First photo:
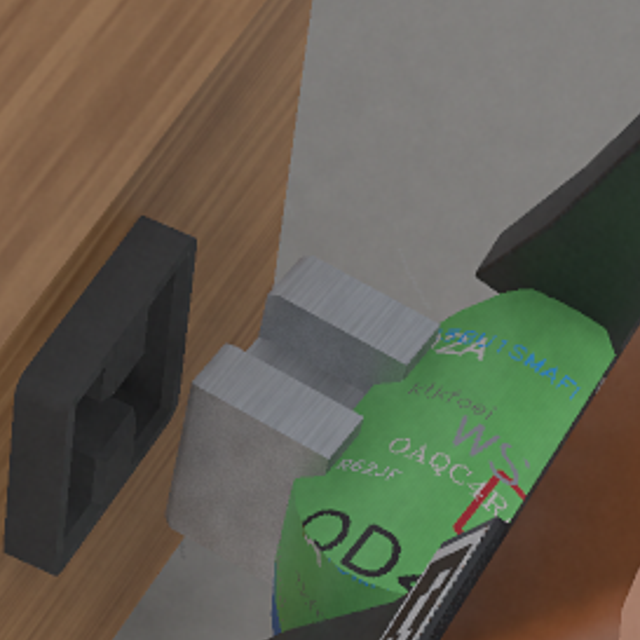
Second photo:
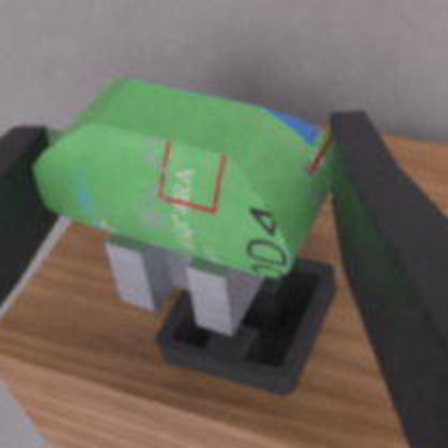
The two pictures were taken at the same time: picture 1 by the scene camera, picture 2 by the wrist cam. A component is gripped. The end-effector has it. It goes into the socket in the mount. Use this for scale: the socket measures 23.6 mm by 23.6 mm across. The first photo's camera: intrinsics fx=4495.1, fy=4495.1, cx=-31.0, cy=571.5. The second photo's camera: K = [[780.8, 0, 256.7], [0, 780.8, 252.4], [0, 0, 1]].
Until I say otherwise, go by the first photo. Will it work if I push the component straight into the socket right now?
Not yet. Tilt the component's rear end 5° up in the image, pivoting on its tip. Shift the component 6.6 mm down in the image and 2.4 mm closer to the camera. Then slide it straight in.

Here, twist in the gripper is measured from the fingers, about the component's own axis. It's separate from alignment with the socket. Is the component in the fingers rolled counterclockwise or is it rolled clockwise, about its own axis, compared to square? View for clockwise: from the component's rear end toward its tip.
Clockwise
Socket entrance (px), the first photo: (125, 408)
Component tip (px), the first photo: (232, 387)
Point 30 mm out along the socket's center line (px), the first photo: (376, 519)
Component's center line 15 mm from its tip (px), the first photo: (351, 453)
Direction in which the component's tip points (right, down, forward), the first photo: [-0.83, -0.48, 0.28]
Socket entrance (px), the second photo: (246, 303)
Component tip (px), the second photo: (203, 276)
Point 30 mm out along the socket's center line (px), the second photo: (220, 199)
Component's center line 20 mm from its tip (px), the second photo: (191, 202)
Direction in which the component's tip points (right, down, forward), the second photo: [0.06, 0.68, 0.73]
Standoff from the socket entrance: 9.2 mm
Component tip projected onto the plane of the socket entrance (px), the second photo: (212, 305)
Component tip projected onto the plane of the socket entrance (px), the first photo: (155, 353)
